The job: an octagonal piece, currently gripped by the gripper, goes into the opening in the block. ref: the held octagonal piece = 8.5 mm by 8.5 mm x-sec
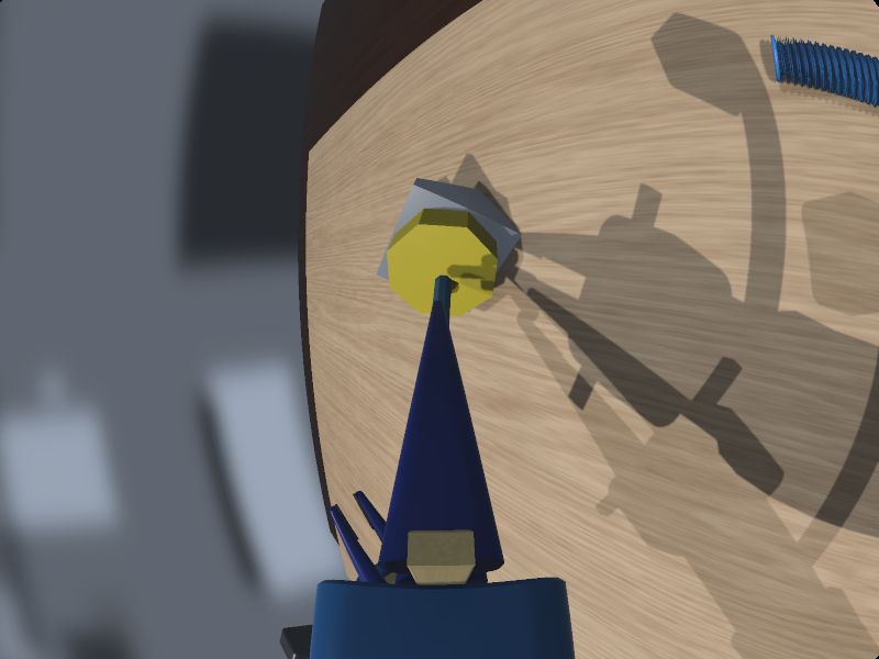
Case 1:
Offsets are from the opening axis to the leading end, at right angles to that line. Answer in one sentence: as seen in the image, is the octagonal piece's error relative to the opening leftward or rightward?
Its error is leftward.

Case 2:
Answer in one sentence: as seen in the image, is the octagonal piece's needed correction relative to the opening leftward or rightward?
Its needed correction is rightward.

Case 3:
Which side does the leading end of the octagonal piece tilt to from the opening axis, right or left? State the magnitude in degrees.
left, 3°

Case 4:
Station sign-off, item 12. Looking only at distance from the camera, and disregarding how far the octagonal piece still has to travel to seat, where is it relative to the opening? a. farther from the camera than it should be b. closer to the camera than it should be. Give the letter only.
b

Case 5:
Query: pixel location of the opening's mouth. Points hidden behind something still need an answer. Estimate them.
(451, 287)

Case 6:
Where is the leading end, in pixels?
(443, 281)

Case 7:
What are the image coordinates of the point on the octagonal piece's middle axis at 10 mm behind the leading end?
(442, 293)

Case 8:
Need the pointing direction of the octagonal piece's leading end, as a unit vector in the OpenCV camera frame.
[0.06, -0.72, 0.70]

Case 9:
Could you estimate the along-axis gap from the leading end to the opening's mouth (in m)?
0.010 m

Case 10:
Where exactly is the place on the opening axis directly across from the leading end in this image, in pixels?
(450, 297)

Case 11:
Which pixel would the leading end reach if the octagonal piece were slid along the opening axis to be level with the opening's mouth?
(445, 271)

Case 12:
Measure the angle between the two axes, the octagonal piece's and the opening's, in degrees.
3°
